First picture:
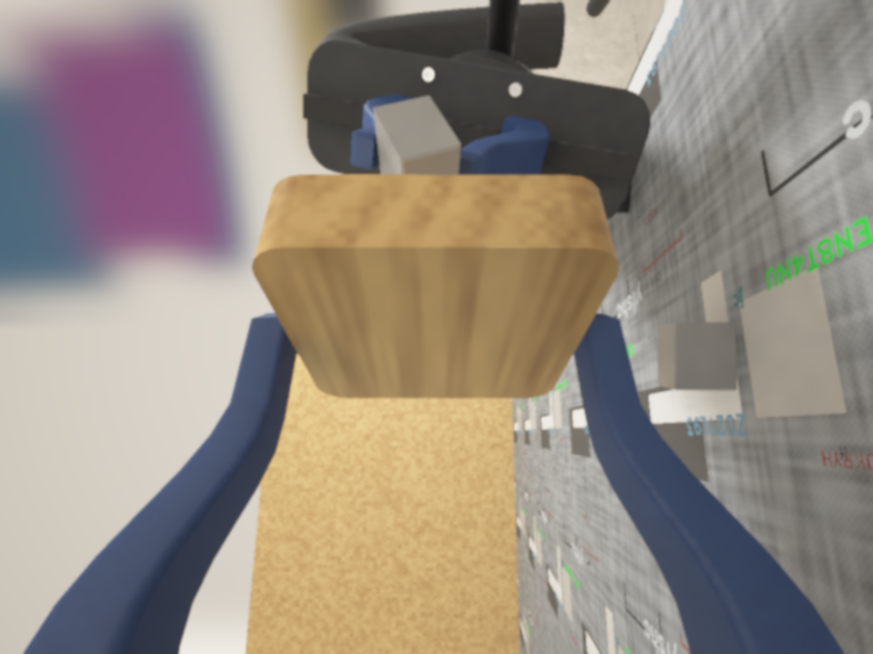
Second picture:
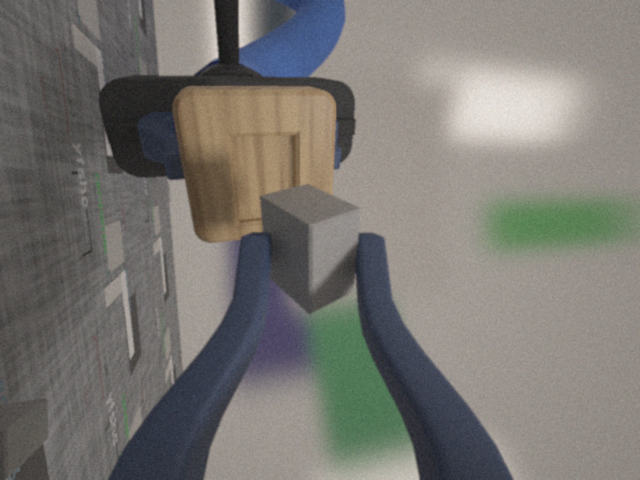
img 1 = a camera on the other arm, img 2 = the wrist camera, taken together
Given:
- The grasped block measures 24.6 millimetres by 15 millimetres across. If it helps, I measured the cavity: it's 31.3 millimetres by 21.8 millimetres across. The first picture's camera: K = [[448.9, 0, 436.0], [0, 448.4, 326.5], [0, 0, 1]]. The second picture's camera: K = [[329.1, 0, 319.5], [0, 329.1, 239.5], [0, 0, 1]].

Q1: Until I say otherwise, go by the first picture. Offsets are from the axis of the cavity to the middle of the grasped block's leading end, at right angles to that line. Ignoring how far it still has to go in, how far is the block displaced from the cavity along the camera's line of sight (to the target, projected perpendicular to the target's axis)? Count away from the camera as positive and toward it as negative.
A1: +3.9 mm
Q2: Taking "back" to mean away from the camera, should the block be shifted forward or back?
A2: forward
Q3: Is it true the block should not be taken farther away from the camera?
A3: Yes
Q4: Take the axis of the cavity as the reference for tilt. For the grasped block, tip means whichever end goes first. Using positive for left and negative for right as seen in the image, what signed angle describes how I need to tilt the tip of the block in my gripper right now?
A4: 22°
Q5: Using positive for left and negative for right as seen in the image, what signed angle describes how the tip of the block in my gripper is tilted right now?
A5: -22°
